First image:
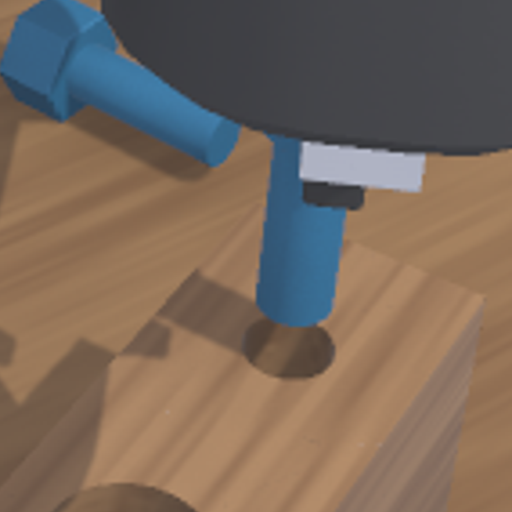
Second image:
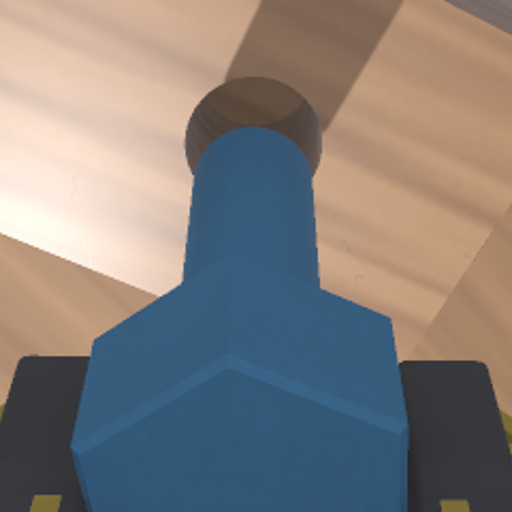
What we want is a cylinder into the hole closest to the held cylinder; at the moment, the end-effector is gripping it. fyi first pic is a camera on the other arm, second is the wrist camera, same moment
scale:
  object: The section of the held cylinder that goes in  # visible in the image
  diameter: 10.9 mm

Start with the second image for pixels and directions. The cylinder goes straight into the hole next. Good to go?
Yes. It's lined up and straight, so slide it straight in.
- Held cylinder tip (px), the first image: (294, 300)
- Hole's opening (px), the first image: (288, 347)
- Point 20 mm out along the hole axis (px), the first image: (302, 237)
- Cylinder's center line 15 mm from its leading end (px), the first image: (305, 216)
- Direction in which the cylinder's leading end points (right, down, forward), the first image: [-0.07, 0.83, 0.55]
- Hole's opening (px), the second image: (253, 146)
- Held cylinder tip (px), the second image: (252, 185)
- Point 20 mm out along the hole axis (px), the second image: (251, 245)
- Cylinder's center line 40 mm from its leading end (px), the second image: (247, 460)
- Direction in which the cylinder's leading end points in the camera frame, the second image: [0.02, -0.66, 0.75]
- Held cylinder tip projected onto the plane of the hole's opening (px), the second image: (253, 146)
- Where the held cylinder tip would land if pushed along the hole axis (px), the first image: (288, 347)
